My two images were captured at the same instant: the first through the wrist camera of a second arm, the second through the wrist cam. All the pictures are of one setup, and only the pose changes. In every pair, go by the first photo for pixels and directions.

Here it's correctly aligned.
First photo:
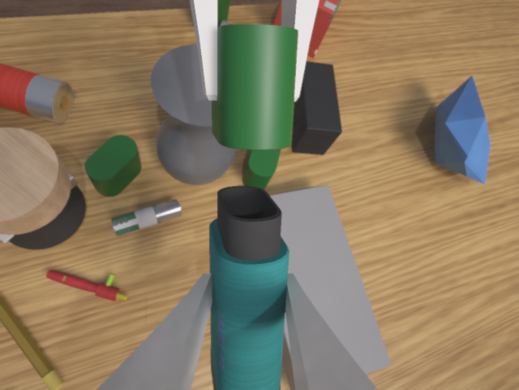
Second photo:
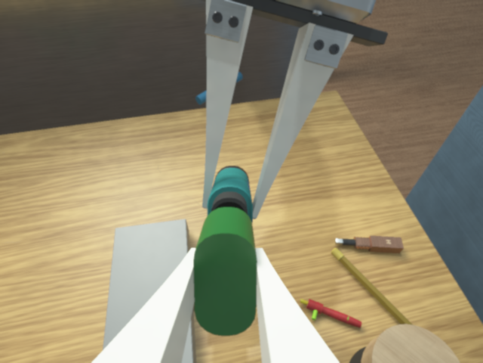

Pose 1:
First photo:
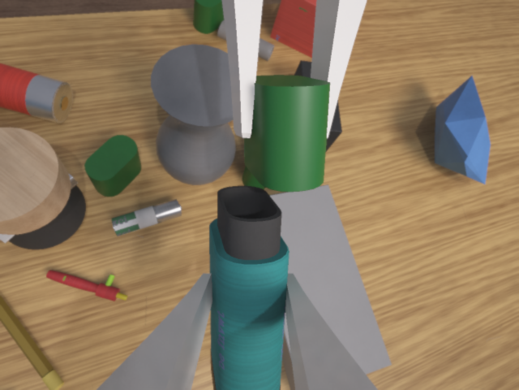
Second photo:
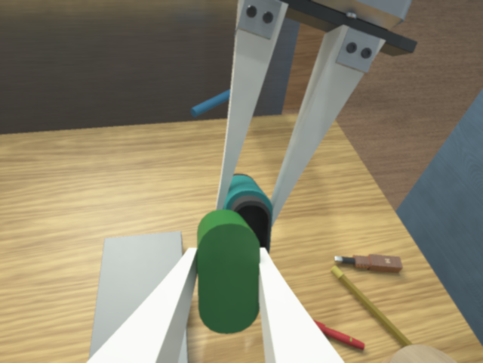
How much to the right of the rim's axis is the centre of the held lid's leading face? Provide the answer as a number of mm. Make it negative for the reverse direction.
12

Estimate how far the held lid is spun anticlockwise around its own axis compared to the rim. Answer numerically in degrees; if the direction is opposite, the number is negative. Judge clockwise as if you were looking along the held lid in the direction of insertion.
3

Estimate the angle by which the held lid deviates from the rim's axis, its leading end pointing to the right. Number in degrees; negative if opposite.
2

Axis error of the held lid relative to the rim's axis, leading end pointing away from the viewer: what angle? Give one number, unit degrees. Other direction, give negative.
5

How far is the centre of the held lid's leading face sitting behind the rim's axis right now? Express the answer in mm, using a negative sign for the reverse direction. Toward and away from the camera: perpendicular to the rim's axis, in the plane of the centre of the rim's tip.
8
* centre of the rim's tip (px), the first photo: [247, 201]
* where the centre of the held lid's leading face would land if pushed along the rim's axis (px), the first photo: [280, 195]
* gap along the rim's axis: 10 mm
